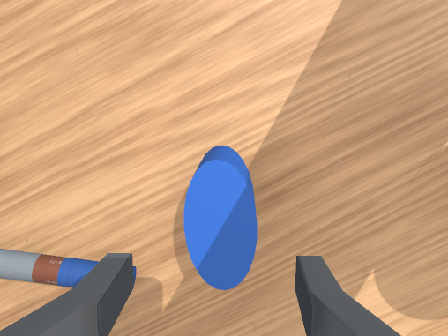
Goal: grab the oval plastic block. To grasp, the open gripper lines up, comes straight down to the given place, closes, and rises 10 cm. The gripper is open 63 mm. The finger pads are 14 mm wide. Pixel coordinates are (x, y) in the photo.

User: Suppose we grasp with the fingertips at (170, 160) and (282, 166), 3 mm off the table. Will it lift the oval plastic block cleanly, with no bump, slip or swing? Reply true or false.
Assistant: true
